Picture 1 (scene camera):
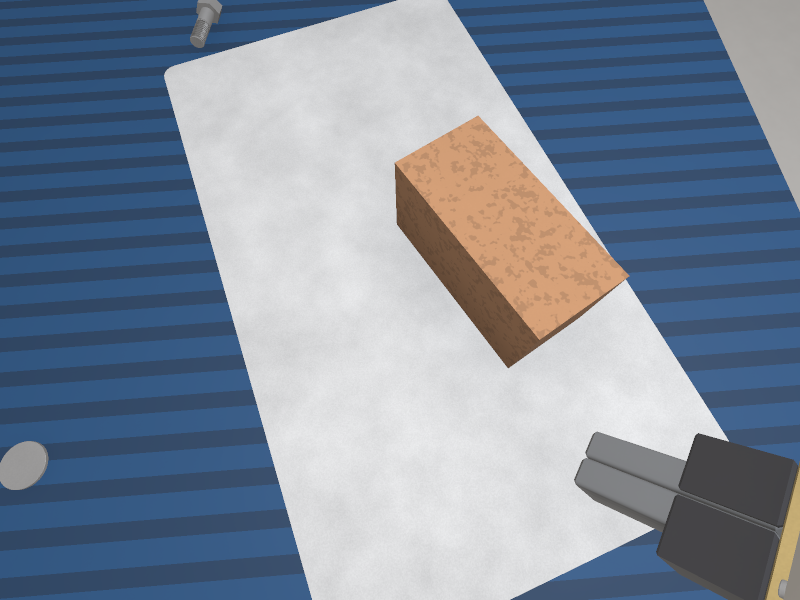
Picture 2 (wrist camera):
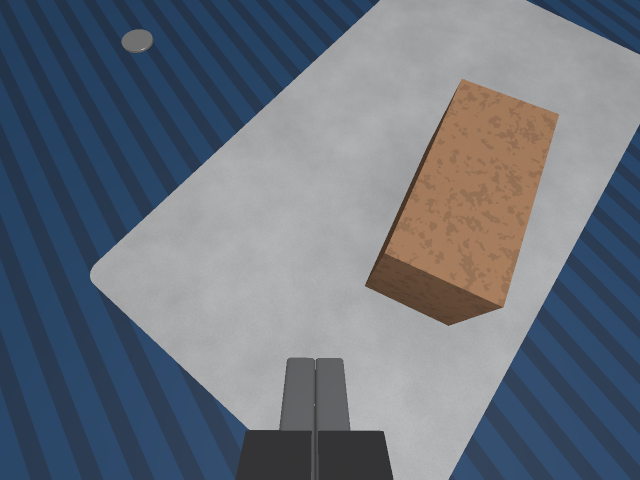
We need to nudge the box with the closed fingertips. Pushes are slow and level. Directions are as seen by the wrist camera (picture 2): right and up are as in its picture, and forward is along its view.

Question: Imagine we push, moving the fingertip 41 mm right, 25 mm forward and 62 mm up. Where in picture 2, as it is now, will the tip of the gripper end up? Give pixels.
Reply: (392, 240)

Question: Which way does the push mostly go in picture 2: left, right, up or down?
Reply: up

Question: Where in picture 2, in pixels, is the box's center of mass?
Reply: (454, 206)

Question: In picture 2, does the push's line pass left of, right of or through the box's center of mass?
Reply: Left of it

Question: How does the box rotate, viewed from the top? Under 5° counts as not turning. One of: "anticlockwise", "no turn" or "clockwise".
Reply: clockwise

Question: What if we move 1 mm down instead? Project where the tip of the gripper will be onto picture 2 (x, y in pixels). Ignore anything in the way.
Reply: (314, 378)

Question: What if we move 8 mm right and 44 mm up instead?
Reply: (331, 280)

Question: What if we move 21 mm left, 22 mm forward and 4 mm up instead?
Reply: (275, 350)

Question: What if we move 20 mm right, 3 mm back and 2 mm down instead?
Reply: (358, 383)
